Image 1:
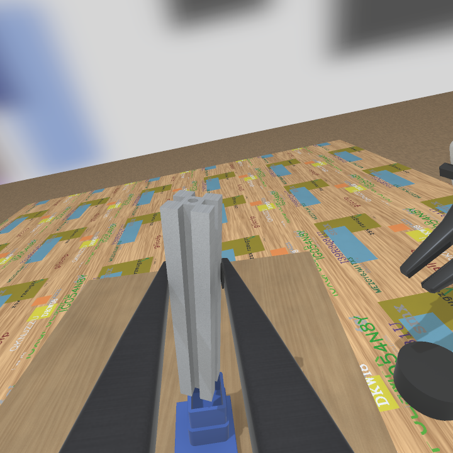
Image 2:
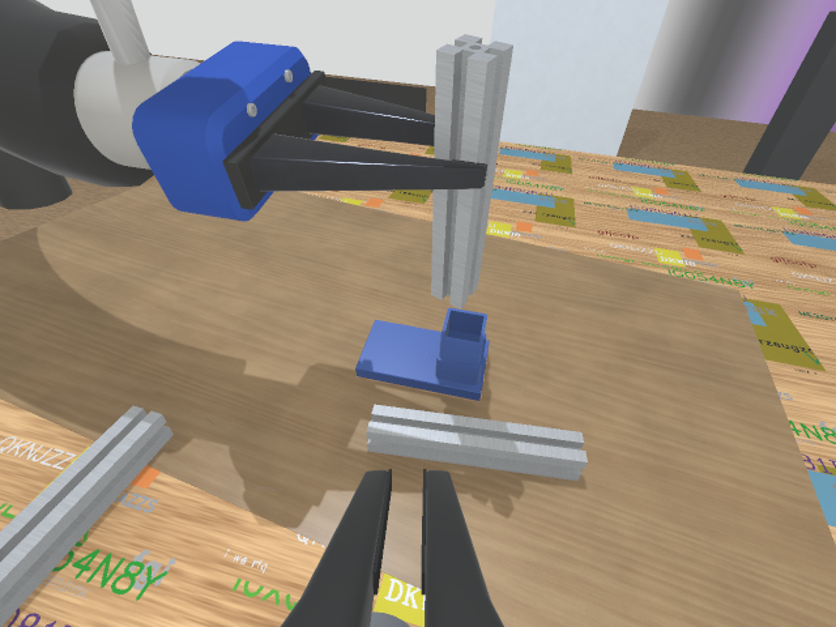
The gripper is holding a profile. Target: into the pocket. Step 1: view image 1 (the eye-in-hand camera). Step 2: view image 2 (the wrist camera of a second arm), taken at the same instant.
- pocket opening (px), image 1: (206, 390)
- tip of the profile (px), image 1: (201, 381)
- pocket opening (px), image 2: (464, 325)
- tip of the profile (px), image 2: (454, 291)
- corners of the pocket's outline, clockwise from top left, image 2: (450, 310), (484, 316), (479, 342), (444, 336)
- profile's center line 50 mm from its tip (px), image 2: (460, 222)
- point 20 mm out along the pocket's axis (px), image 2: (467, 304)
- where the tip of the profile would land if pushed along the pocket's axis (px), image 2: (451, 320)
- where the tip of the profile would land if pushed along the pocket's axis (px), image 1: (203, 404)
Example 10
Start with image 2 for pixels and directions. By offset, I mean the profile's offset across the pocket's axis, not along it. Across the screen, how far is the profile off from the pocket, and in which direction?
8.4 mm to the left
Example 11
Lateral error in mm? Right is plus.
-8.4 mm
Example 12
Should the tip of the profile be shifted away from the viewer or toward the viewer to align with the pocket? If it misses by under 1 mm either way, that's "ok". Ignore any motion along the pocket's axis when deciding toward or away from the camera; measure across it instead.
toward
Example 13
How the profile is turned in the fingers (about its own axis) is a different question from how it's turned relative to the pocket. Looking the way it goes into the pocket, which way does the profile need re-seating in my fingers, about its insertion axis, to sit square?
Counterclockwise
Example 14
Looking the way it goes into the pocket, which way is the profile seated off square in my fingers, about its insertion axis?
Clockwise
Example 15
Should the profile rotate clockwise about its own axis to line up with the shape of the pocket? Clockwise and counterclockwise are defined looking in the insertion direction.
no
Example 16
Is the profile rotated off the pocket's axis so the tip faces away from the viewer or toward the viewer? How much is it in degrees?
away, 1°
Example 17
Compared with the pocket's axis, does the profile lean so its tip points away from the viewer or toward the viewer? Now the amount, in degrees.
away, 1°
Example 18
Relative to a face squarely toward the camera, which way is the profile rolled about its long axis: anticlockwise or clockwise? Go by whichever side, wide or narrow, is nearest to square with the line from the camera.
clockwise
